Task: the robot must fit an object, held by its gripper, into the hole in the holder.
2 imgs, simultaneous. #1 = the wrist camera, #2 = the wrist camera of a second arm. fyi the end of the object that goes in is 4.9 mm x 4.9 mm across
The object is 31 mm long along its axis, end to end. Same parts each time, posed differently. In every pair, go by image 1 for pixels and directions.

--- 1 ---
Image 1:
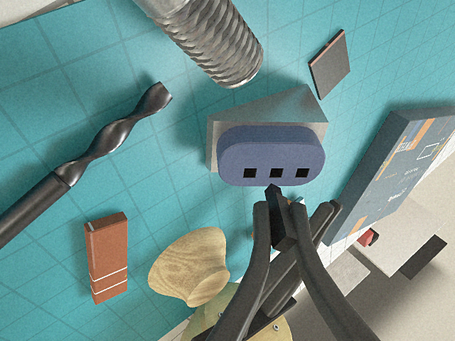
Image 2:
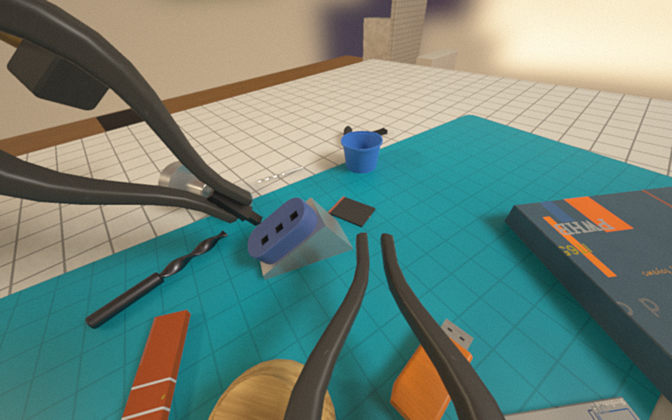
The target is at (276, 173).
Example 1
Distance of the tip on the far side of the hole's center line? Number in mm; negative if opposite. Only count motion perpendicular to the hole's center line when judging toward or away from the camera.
-3.3
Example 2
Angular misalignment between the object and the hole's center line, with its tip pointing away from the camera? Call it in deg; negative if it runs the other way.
8.0
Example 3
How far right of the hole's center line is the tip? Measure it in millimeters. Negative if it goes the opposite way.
-3.5
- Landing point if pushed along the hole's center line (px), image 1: (267, 170)

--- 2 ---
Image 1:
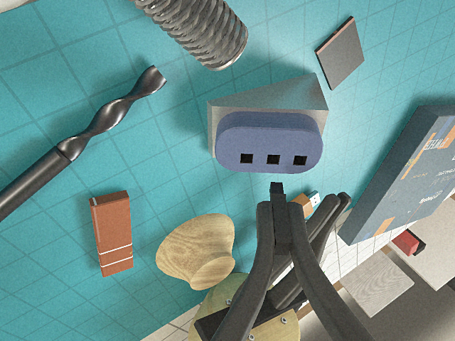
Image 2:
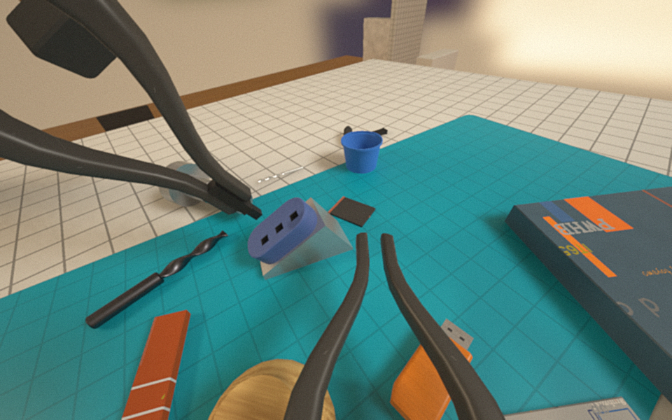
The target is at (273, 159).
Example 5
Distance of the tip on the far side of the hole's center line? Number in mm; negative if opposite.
0.0
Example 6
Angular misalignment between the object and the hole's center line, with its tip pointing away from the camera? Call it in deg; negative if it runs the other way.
0.0
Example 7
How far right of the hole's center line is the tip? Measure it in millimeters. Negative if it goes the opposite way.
0.0
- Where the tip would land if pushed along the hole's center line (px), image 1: (273, 159)

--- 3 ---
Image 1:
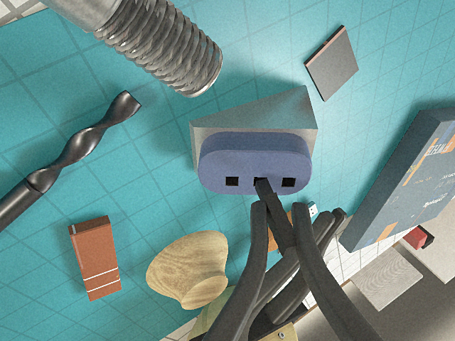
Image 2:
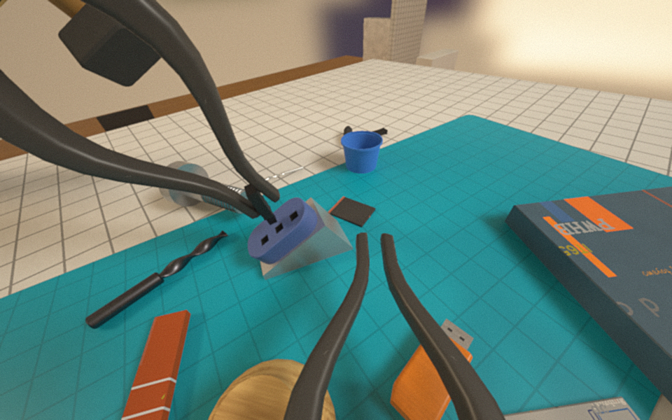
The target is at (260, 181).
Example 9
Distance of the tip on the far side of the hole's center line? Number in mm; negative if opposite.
-3.9
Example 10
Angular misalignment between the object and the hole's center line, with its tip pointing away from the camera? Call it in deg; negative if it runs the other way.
-11.8
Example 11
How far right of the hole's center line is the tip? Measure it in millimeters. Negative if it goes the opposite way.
0.3
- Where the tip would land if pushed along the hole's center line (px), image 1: (260, 175)

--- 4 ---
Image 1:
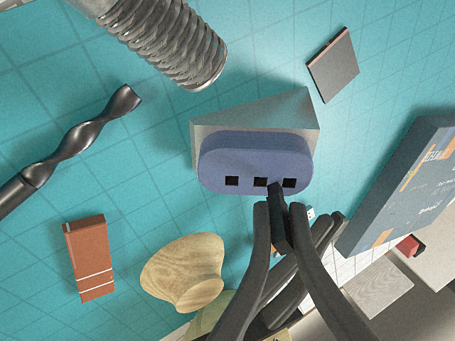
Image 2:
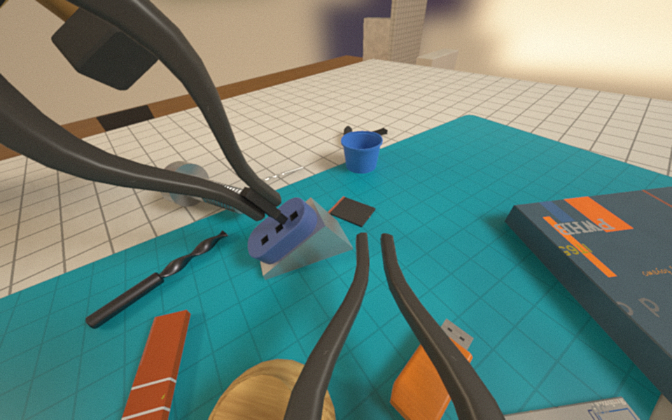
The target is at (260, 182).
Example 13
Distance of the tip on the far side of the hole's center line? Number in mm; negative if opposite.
1.2
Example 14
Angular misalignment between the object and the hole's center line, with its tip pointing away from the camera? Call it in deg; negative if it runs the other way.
1.5
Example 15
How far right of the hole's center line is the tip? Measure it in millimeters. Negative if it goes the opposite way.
5.8
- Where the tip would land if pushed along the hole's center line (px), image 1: (274, 183)
